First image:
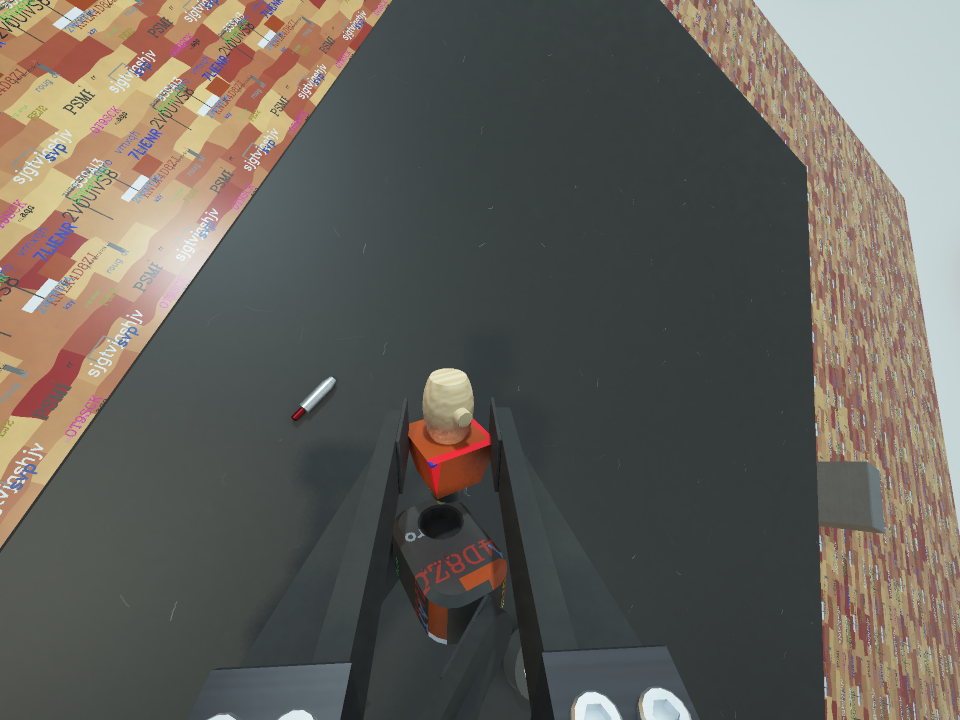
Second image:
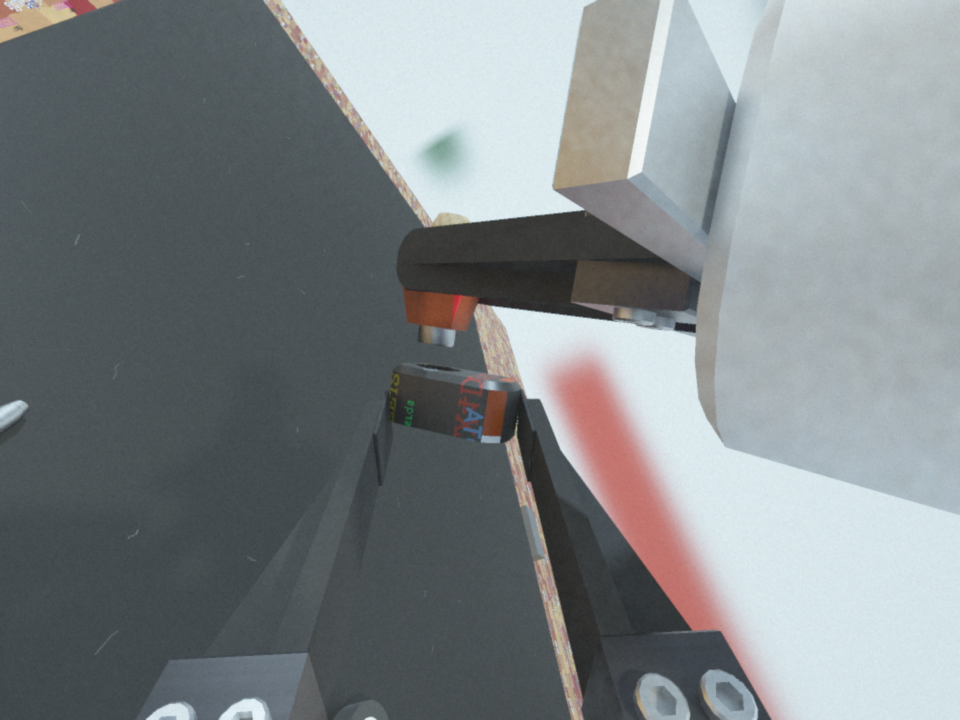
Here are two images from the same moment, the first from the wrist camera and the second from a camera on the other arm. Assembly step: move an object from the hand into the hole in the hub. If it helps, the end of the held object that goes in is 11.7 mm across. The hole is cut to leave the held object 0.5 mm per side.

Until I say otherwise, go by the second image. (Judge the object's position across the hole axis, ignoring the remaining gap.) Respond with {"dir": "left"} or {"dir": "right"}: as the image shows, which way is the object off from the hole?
{"dir": "left"}
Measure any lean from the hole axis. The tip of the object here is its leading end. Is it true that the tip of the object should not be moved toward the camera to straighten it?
No
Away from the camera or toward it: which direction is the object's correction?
Toward the camera.
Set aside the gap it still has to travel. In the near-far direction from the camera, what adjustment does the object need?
Move it nearer the camera.
